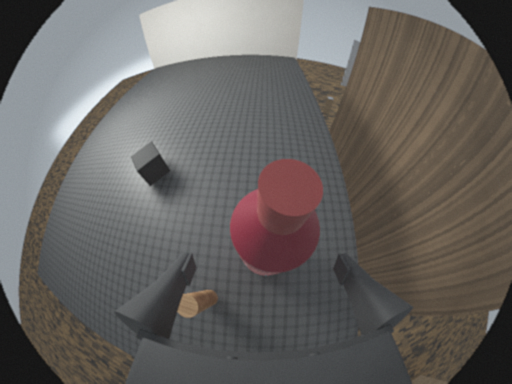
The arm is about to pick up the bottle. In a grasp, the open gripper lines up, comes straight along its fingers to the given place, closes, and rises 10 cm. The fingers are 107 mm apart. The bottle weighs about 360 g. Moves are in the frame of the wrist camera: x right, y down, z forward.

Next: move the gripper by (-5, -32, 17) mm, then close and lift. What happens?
It's held firmly, and lifts cleanly.
